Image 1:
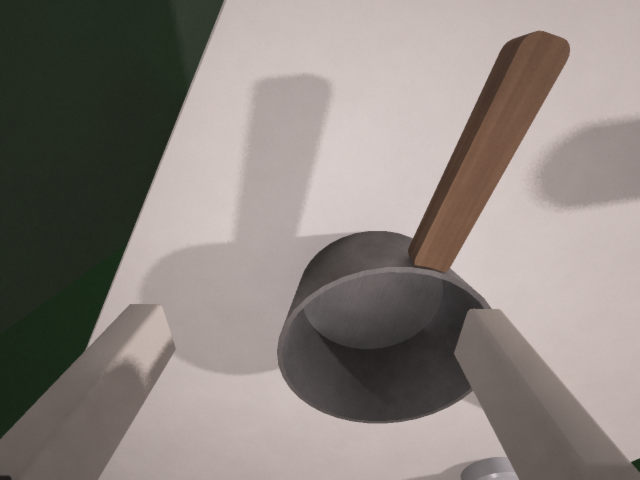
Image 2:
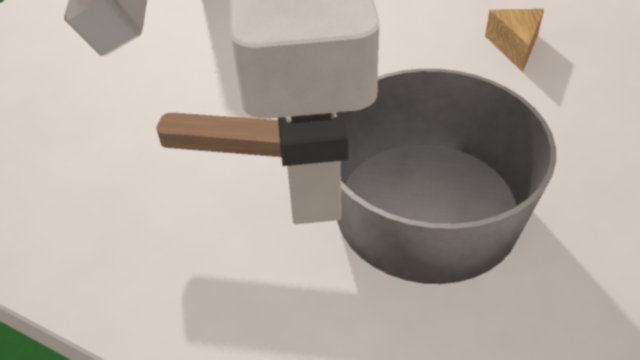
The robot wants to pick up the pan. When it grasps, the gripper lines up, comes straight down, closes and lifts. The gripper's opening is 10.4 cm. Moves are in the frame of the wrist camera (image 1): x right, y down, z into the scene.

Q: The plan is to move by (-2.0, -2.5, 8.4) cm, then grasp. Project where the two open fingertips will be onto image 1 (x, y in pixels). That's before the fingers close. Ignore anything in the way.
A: (209, 250) and (365, 252)

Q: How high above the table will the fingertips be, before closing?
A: 4.2 cm

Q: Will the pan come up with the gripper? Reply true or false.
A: false
